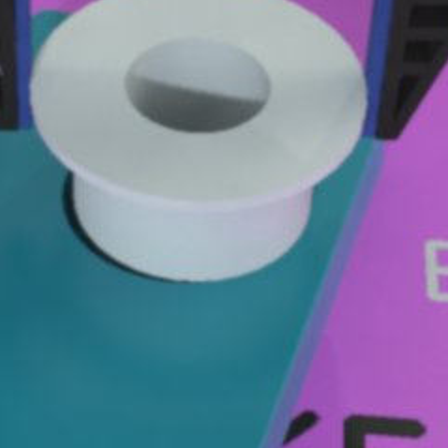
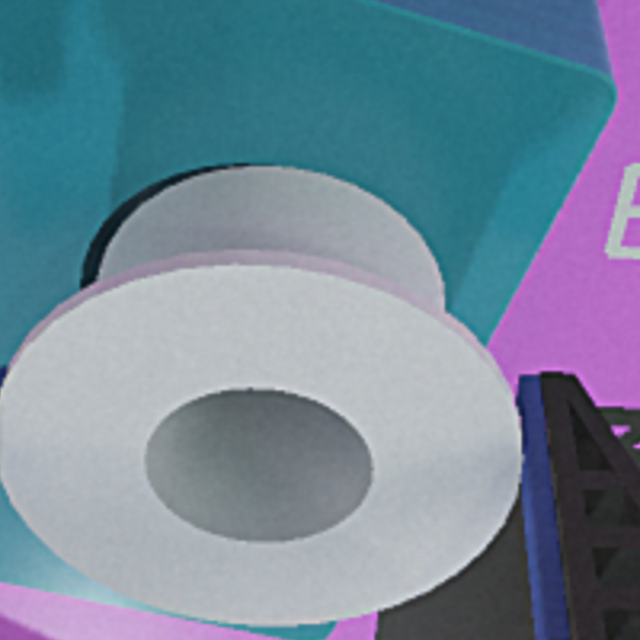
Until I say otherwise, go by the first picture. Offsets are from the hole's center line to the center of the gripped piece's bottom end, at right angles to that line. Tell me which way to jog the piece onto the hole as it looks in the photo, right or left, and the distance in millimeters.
Left, 2 millimeters
